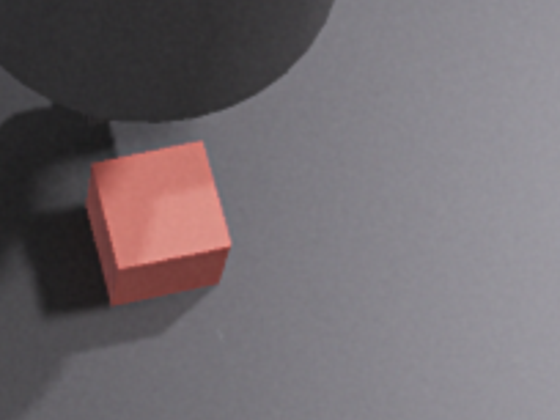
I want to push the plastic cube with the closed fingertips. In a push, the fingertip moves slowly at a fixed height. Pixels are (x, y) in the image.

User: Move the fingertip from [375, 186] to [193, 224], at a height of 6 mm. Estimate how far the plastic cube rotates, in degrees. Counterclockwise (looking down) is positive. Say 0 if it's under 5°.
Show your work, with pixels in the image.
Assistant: In the image, it goes mostly left.
The center of mass is at [156, 224]. Projected to the push's height, it's at [154, 234].
The push's line passes through the center of mass.
Pushing left, through the center of mass, slides it with almost no turn.
Answer: 0
